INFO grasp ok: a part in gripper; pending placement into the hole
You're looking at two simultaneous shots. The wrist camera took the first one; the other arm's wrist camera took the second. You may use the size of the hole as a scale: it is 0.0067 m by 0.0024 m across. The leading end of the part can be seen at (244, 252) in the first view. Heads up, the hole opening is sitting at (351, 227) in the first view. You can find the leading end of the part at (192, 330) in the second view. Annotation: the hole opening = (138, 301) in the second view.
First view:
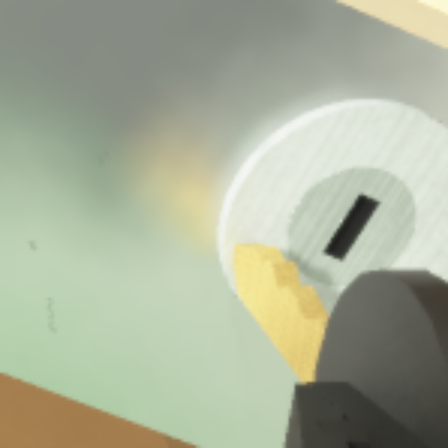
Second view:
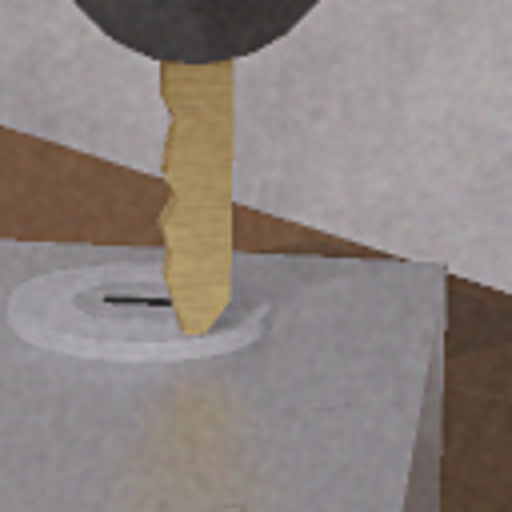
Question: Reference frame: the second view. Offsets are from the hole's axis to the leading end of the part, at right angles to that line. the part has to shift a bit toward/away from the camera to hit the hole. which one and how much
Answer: away, 9 mm

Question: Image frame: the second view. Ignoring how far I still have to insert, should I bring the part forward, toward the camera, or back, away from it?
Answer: I should bring it back.

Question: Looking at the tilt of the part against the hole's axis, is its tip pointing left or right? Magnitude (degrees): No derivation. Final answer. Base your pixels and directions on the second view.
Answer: 0°

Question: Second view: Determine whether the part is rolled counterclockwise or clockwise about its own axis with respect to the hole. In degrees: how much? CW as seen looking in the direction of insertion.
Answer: 23° counterclockwise

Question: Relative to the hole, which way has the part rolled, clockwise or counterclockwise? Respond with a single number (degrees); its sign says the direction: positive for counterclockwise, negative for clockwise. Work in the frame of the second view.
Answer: 23

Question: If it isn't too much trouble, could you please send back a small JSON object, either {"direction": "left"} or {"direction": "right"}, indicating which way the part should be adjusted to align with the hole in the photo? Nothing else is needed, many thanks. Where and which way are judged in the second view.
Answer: {"direction": "left"}

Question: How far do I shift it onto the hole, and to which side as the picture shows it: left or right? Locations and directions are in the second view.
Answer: 5 mm to the left

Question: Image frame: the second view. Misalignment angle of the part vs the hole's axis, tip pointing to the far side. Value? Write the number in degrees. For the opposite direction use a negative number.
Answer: 0

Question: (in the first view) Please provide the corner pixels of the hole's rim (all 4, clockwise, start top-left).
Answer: (360, 193), (380, 201), (342, 261), (321, 252)

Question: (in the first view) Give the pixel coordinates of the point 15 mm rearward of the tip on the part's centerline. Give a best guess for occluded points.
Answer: (294, 315)

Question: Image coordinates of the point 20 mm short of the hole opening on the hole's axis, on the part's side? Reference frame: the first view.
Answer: (433, 312)

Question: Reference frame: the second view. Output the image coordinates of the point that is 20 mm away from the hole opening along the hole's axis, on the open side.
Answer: (141, 94)

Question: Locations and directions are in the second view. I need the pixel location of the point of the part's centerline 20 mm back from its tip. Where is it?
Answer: (195, 117)

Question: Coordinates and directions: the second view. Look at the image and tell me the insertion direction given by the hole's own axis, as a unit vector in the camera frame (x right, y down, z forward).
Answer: [-0.01, 0.98, 0.21]

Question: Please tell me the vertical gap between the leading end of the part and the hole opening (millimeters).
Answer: 0

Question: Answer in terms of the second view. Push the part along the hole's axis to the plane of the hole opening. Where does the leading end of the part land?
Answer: (192, 331)

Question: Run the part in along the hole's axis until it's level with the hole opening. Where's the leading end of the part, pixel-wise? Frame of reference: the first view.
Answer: (244, 251)
